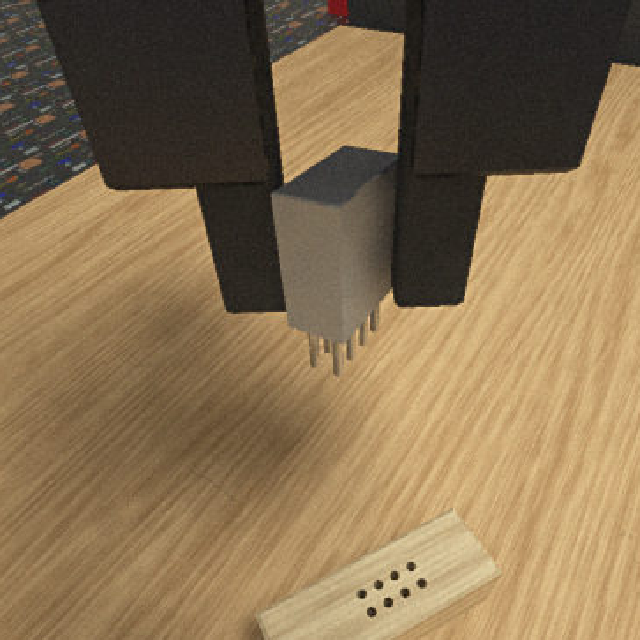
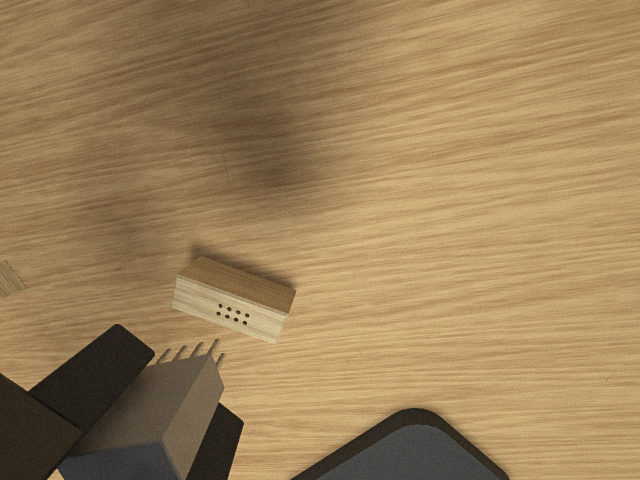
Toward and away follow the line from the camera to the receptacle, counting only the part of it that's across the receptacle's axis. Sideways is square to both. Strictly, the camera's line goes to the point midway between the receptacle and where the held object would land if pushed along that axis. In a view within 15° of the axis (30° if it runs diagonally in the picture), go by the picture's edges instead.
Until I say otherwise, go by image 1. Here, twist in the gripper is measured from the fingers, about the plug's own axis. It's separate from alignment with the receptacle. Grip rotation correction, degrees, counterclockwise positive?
+30°

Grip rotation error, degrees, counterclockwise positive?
-30°

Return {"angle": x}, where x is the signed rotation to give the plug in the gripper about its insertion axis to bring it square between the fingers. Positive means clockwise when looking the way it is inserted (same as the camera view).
{"angle": -30}

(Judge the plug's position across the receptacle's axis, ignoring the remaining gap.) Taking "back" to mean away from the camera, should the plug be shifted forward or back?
forward

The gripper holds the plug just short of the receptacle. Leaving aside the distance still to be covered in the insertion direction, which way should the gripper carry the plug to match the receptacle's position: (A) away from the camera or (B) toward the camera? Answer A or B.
B

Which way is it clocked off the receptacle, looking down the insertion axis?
Counterclockwise

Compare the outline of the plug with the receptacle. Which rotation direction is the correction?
Clockwise

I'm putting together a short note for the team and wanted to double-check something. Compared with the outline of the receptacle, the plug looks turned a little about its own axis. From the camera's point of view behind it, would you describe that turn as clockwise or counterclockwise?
Counterclockwise

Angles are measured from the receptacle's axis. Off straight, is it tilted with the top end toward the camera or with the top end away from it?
Top away

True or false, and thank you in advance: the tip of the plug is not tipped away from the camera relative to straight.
True

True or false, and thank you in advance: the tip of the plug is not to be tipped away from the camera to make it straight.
False

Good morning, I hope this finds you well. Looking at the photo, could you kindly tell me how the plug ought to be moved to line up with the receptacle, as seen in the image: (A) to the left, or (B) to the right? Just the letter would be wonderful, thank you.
B

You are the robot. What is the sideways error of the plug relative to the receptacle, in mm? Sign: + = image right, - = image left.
-11 mm

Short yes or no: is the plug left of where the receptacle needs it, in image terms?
Yes
